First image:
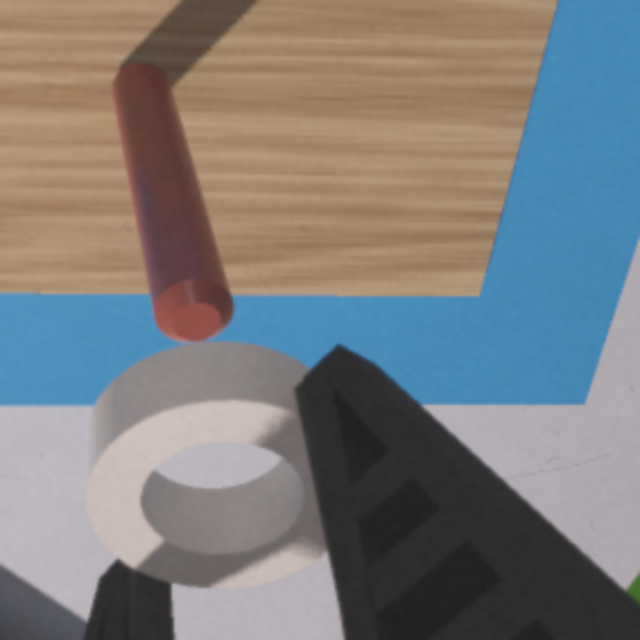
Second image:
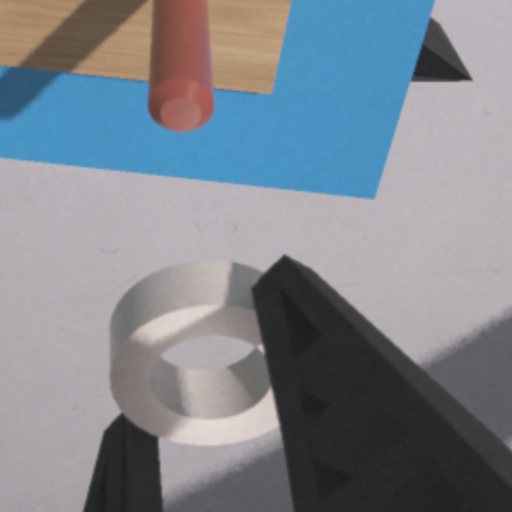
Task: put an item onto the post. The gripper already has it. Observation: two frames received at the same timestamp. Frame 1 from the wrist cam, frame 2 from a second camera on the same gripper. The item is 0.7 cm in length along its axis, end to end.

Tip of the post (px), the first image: [196, 322]
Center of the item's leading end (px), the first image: [214, 435]
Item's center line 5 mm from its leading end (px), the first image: [219, 479]
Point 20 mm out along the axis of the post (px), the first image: [227, 450]
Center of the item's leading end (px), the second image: [204, 330]
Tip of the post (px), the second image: [180, 114]
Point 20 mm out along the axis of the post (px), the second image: [181, 209]
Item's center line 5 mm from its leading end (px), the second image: [209, 363]
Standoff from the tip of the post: 29 mm
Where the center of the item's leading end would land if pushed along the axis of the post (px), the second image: [199, 175]
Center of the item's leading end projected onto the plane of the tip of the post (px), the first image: [171, 245]
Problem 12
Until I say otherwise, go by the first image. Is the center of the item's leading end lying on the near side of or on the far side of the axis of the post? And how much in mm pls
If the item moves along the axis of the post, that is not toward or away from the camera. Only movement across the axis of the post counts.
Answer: Near side, 12 mm
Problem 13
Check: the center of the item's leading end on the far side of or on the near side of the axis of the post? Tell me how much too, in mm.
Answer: Near side, 12 mm
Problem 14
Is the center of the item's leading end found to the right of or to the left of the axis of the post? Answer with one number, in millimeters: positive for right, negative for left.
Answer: -1
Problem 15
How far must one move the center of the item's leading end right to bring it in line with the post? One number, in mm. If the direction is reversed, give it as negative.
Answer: +1
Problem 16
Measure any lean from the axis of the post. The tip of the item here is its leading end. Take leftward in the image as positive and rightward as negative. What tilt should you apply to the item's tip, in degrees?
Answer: 5°
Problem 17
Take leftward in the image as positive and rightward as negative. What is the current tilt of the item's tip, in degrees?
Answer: -5°
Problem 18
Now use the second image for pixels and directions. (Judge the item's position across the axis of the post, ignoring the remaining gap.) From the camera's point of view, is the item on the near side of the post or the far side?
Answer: The far side.
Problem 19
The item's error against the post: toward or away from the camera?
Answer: Away
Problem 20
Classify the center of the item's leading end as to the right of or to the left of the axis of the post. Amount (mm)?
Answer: Right, 3 mm
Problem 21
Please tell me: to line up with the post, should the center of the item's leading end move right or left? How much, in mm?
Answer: Left, 3 mm
